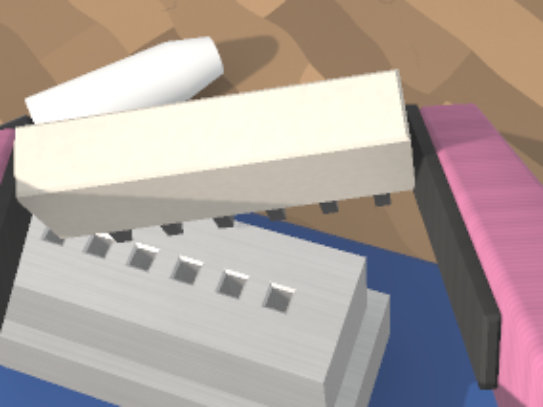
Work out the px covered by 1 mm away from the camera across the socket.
8.5
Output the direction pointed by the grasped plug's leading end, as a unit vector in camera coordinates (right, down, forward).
[0.16, 0.44, 0.88]
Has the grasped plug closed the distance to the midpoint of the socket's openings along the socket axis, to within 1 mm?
no
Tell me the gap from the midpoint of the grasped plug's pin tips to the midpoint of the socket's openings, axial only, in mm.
9.5 mm
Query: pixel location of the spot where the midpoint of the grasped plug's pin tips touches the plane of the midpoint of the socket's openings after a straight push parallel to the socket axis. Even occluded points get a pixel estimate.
x=260, y=263
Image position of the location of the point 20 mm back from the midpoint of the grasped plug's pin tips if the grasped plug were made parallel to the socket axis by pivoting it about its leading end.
x=229, y=93
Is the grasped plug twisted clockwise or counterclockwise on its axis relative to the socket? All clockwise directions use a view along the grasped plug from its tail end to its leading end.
counterclockwise
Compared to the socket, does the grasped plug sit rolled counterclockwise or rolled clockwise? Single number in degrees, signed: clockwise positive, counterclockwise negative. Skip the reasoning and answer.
-24
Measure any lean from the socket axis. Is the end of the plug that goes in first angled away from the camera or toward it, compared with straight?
away
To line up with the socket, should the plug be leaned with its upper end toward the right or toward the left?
Its upper end should be leaned toward the right.
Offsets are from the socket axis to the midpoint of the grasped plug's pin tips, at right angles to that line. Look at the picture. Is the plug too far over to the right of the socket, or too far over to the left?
right
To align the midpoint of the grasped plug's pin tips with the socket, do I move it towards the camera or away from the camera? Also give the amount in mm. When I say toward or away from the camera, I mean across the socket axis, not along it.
away, 2.9 mm
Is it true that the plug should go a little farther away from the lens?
Yes
